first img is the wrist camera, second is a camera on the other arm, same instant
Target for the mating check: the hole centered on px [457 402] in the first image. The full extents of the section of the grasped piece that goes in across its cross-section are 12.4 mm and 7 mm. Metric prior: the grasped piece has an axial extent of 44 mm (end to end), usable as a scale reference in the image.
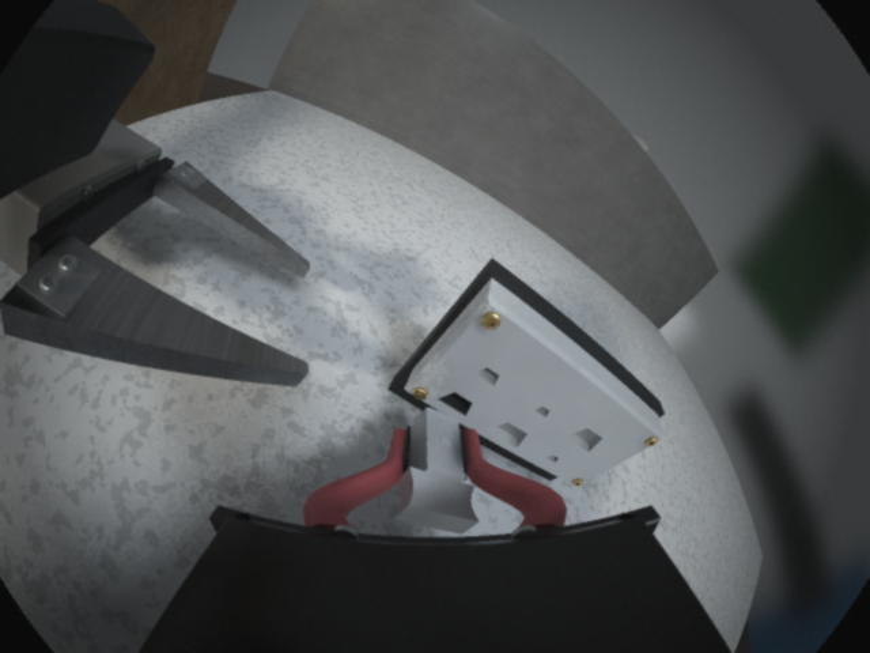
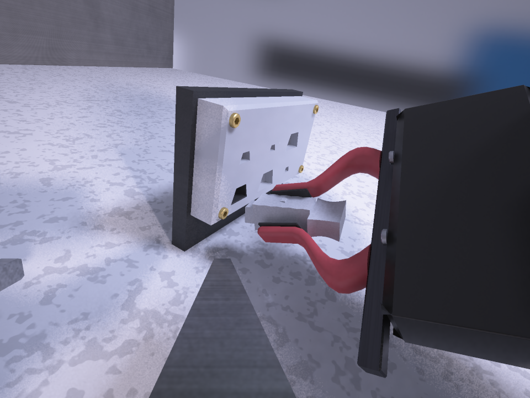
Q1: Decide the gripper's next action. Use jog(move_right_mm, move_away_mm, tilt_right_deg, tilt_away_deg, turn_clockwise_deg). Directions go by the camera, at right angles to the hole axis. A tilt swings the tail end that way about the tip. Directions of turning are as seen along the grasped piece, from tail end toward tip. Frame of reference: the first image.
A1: jog(7.5, 0.7, -13, 10, 3)
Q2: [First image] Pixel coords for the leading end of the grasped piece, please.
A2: (433, 416)
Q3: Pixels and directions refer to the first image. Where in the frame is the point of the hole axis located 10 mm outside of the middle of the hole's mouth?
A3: (452, 421)
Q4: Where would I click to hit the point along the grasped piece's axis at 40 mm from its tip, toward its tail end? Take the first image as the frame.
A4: (437, 510)
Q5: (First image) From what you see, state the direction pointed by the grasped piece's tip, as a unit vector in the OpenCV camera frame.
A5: [-0.03, -0.43, 0.90]
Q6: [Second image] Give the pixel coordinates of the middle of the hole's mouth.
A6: (240, 193)
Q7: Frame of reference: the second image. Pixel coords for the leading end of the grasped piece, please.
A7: (249, 210)
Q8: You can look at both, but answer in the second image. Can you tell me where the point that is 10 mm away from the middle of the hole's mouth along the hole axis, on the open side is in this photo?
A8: (256, 200)
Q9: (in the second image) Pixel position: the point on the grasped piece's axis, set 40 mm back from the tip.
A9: (334, 218)
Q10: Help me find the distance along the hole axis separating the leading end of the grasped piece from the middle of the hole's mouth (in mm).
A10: 10.6 mm
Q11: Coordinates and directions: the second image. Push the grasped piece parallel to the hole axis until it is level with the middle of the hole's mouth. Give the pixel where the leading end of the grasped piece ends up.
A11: (231, 202)
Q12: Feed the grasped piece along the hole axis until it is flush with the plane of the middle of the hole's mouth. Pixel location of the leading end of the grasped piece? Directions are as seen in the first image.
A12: (439, 396)
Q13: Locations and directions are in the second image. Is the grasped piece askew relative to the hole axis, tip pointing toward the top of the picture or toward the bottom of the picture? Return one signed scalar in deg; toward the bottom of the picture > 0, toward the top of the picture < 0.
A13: 16.8
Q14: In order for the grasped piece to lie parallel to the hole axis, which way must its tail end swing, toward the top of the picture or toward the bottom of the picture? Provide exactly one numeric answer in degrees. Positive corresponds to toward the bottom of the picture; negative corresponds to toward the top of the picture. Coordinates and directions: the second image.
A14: 16.8
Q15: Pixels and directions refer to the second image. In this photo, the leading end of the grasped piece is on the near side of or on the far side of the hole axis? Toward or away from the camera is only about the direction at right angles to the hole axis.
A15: near side
